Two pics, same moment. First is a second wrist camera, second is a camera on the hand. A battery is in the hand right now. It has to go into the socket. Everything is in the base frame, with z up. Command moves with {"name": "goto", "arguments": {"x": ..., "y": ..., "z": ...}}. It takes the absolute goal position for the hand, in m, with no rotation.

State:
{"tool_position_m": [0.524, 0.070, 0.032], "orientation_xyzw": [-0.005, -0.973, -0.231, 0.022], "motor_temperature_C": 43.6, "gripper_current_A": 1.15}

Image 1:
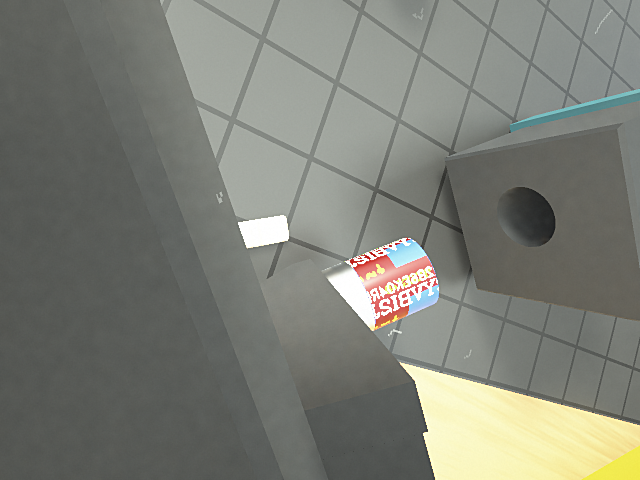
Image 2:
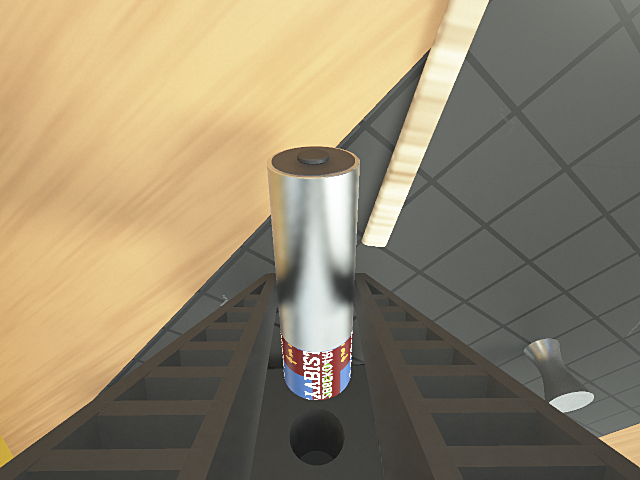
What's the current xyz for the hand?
[0.524, 0.070, 0.032]
